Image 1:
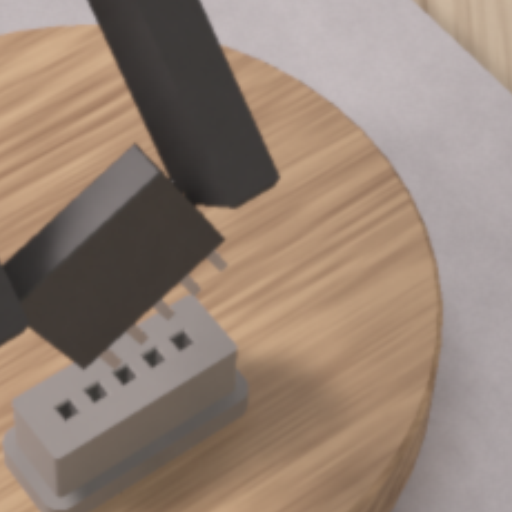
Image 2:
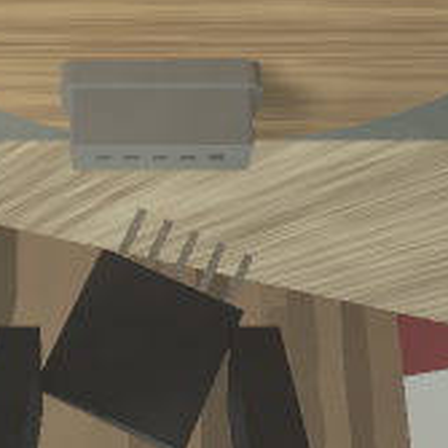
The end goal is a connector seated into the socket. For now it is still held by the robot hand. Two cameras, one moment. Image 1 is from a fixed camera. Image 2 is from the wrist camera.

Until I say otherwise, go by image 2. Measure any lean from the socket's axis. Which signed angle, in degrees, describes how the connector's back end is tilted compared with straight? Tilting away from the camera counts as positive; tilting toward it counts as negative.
-2°
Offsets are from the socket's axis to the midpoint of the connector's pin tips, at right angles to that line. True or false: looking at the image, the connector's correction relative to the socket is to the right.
False
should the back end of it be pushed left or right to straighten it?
right
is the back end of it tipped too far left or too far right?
left
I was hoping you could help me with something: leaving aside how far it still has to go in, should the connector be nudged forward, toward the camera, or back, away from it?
forward
